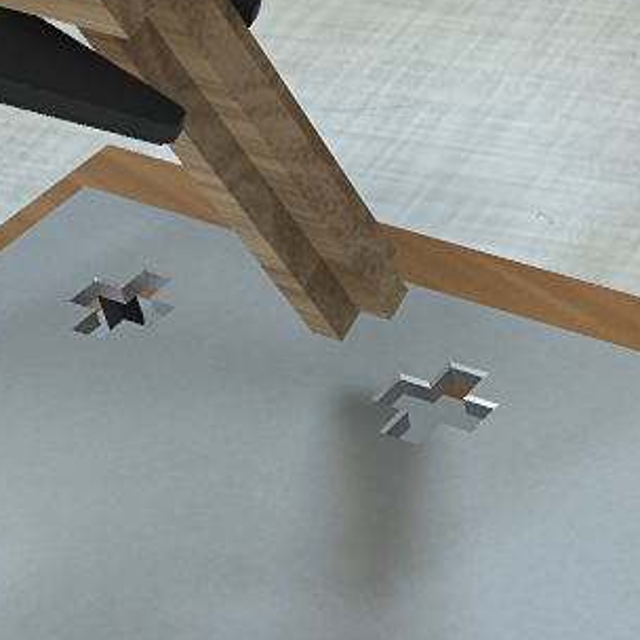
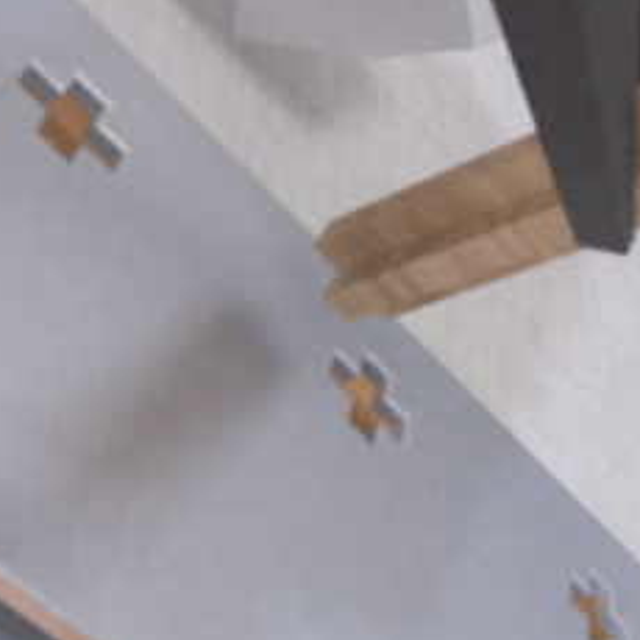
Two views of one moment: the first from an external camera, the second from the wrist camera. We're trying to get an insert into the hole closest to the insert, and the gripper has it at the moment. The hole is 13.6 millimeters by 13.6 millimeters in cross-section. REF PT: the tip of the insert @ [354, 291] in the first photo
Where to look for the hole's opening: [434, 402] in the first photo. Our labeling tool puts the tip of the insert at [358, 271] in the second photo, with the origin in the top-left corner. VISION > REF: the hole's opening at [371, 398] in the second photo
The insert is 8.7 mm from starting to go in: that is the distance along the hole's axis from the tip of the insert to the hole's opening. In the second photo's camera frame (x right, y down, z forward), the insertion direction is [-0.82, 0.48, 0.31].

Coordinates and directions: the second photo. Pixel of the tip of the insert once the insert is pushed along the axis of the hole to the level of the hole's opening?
[305, 304]
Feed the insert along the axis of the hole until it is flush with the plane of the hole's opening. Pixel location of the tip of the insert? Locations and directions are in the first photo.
[369, 349]
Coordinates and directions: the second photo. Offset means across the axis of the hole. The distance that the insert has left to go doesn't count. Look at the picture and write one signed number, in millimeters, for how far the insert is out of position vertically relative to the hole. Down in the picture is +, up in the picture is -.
-14 mm
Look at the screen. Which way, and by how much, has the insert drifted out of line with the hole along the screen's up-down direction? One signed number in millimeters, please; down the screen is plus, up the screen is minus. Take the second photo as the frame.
-14 mm
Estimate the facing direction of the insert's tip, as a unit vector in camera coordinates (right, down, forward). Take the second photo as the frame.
[-0.77, 0.25, 0.59]
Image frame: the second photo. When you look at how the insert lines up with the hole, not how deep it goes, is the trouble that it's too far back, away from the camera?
No
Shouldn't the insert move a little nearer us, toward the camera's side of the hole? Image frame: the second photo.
No
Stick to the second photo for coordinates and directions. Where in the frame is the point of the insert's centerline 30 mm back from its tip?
[534, 201]
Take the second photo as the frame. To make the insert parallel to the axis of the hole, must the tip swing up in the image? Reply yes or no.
No
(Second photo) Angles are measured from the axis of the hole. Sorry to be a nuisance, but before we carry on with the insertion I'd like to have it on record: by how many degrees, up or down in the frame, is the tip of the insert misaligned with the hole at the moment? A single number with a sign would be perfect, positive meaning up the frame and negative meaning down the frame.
+8.4°
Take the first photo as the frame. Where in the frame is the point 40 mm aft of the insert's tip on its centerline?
[192, 66]
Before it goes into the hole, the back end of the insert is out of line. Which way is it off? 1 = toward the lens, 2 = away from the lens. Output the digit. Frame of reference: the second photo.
1
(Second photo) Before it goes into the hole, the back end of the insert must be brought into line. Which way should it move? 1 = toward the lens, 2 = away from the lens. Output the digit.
2
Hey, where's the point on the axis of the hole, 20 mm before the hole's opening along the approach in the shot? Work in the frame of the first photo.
[402, 261]
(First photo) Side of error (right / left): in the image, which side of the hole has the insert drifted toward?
Left
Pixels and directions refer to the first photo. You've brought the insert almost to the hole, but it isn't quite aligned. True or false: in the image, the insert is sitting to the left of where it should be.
True
